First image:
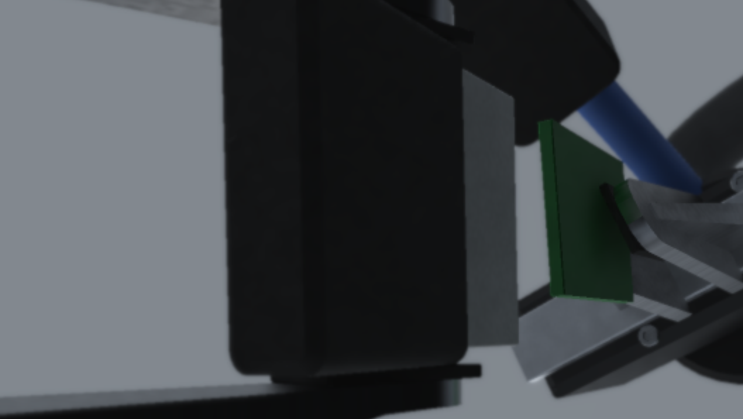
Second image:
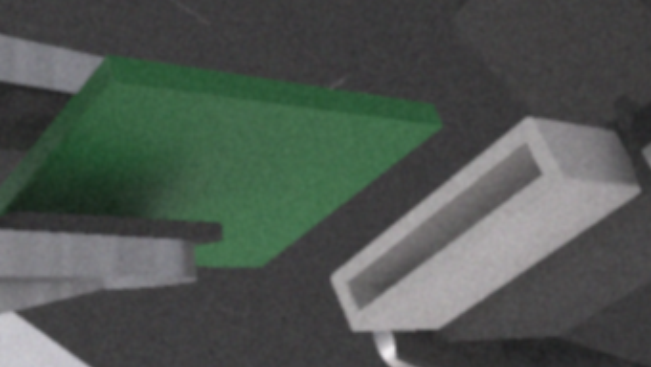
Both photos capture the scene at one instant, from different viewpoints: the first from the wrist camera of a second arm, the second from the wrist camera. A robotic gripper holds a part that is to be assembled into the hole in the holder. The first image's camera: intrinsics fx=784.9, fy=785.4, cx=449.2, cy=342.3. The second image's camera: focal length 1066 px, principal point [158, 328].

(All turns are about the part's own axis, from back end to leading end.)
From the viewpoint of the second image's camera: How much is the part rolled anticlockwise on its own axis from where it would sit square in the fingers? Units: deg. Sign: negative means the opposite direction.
22

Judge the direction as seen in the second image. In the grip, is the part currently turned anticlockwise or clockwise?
anticlockwise

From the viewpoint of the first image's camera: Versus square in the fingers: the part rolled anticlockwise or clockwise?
clockwise

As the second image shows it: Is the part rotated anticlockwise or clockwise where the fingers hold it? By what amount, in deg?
anticlockwise, 22°
